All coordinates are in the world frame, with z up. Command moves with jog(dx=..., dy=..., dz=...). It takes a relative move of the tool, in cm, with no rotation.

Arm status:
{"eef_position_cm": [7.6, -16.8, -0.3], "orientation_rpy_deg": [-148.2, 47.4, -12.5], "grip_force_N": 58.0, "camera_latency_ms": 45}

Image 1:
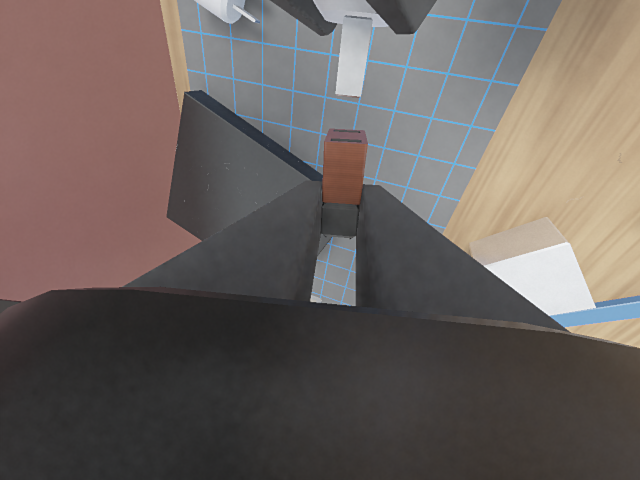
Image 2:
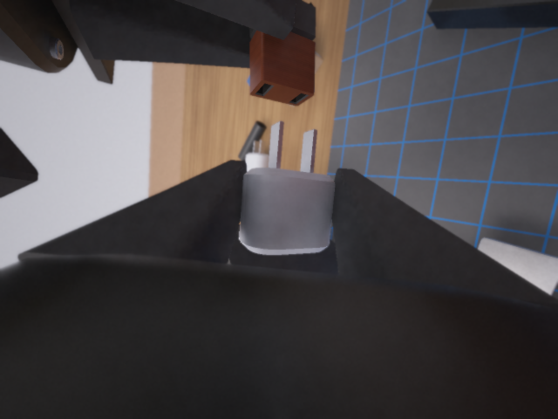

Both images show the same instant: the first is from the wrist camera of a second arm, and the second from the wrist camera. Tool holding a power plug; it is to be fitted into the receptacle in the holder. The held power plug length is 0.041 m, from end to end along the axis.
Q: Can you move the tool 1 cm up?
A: jog(dx=0.0, dy=0.0, dz=1.0)
